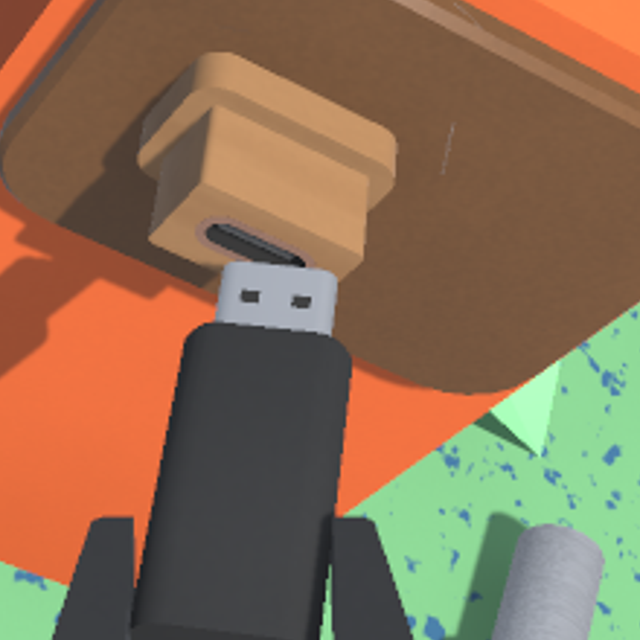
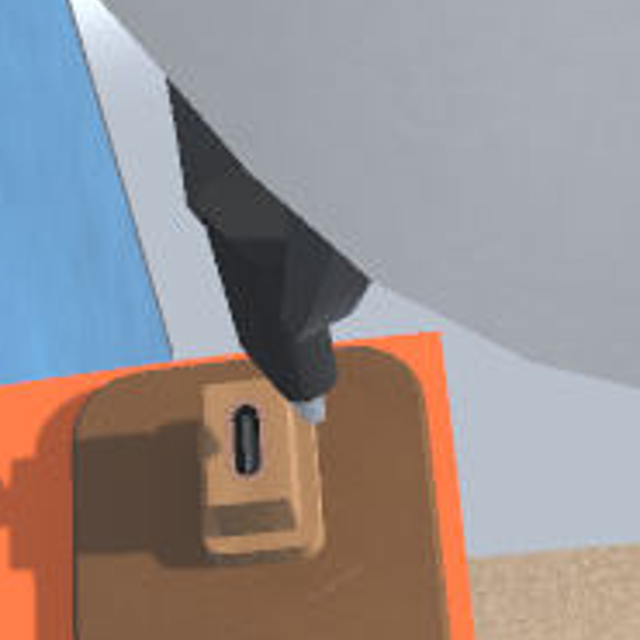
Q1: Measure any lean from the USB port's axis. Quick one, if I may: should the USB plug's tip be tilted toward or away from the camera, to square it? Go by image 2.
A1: Away

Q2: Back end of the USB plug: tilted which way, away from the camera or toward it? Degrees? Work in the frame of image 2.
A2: Away from the camera, 2°

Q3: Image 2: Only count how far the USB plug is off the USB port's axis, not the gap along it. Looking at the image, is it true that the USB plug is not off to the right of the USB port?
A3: No

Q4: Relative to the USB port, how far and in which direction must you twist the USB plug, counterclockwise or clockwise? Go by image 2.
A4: Twist it 31° clockwise.

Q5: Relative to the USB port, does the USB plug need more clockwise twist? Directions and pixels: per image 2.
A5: Yes.

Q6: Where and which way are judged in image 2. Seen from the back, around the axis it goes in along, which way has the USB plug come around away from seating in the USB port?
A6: Counterclockwise
